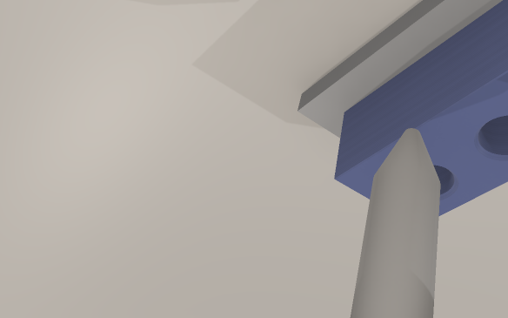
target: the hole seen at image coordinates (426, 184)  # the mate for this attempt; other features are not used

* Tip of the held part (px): (412, 132)
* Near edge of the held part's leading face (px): (412, 128)
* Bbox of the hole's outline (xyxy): [399, 167, 454, 200]
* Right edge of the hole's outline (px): (454, 184)
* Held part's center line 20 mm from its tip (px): (404, 202)
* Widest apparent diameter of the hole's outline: 56 px
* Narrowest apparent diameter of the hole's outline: 33 px
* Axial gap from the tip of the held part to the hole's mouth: 3 mm
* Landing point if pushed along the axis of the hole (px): (412, 124)
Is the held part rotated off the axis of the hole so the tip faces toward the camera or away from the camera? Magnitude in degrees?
5 degrees toward
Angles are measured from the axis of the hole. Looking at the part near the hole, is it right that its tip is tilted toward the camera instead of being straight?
Yes
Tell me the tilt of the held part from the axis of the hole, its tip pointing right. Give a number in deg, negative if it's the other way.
5
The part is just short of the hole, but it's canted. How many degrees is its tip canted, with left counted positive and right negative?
-5°
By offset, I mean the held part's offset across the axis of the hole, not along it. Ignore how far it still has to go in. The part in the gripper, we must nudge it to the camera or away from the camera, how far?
Away from the camera, 27 mm.
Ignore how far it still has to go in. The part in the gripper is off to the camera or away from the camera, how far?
To the camera, 27 mm.
